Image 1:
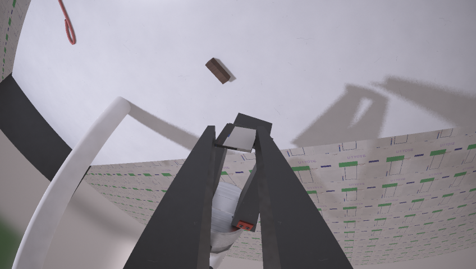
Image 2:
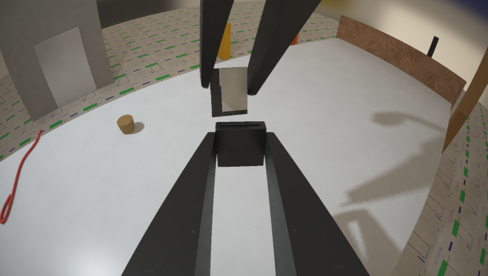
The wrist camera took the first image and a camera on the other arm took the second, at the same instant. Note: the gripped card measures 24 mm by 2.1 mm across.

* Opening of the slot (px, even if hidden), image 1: (247, 142)
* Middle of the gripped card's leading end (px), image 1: (242, 126)
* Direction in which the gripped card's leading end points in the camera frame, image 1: [0.21, -0.46, 0.86]
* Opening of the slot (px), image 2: (240, 124)
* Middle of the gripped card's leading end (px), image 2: (229, 115)
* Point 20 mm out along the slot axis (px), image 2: (241, 95)
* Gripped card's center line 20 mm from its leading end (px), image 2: (228, 86)
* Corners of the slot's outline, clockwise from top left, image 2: (221, 124), (259, 123), (260, 125), (220, 126)
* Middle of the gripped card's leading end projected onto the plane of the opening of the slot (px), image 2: (229, 115)
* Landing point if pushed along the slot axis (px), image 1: (242, 126)
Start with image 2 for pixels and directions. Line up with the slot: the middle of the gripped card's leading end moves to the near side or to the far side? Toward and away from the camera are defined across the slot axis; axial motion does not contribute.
Near side
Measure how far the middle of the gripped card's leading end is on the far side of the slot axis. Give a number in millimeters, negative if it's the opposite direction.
13
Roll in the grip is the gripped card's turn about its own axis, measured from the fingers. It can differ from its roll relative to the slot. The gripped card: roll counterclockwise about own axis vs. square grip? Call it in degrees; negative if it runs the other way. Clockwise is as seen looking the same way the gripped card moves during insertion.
-3
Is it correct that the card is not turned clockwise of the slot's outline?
Yes
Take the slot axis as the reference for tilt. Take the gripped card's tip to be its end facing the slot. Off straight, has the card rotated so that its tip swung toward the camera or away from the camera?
Toward the camera
